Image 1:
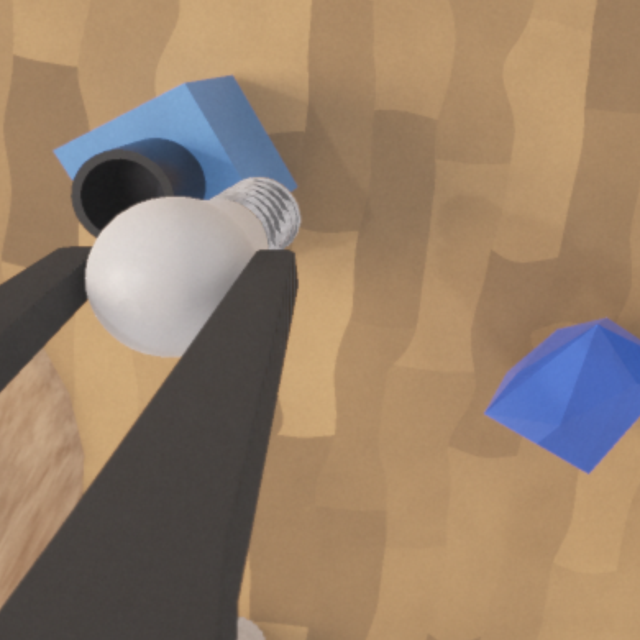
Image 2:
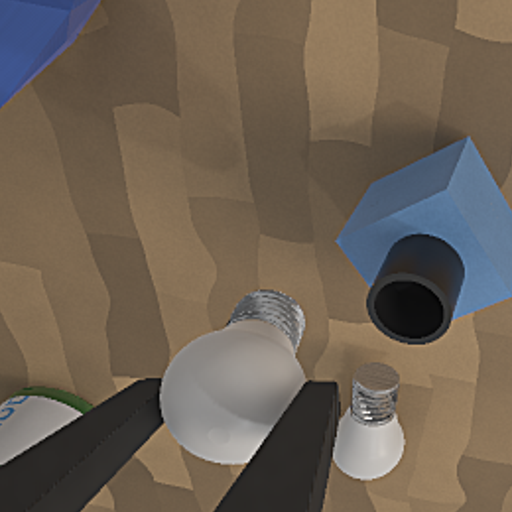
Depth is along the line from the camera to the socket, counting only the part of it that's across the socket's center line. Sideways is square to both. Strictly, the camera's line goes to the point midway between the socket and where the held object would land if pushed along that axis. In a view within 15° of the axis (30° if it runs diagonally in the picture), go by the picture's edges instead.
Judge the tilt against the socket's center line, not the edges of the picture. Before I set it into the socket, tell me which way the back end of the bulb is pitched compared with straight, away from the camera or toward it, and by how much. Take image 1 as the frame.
Away from the camera by 13°
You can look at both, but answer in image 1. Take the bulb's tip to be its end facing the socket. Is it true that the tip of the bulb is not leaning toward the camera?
No
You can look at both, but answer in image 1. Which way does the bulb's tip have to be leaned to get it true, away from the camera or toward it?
Away
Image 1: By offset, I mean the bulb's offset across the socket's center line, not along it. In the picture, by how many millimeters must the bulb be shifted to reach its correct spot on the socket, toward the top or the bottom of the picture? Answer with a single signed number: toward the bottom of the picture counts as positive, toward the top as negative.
-15 mm
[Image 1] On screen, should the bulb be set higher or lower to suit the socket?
higher
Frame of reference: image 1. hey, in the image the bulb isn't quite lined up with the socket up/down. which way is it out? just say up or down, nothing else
down
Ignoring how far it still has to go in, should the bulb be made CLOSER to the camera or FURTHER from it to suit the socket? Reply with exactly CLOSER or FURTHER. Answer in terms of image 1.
FURTHER
